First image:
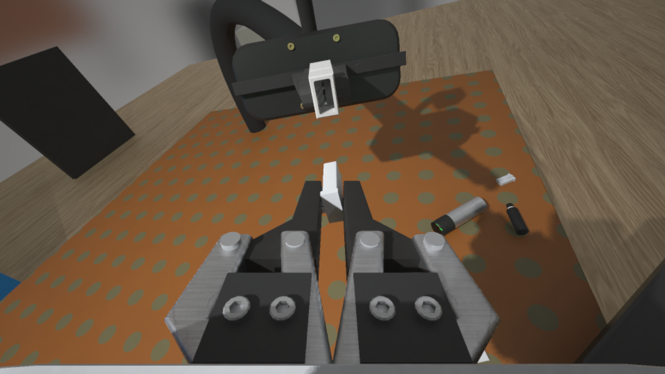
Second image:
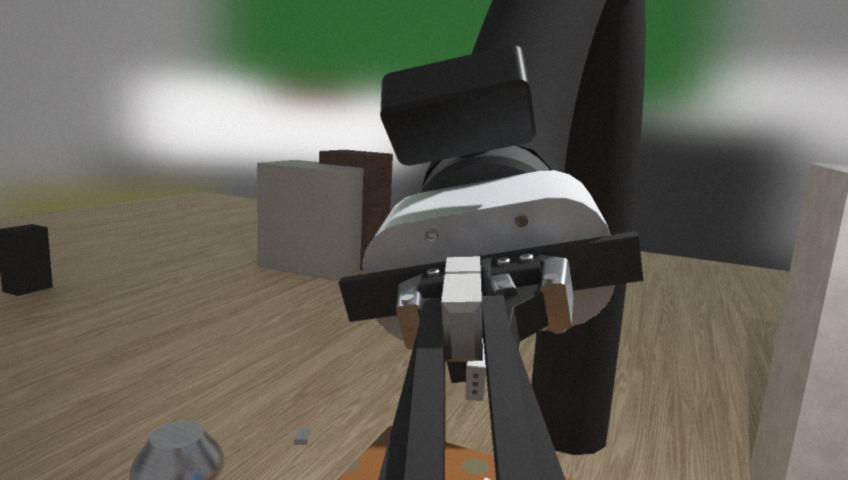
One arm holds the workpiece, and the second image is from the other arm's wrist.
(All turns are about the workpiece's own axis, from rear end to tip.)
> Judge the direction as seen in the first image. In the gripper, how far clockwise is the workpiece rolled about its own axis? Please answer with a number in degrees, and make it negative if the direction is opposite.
-13.0

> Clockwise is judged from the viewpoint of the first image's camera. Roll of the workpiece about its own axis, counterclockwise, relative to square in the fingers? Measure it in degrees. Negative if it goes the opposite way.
+13.0

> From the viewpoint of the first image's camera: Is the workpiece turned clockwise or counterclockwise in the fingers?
Counterclockwise
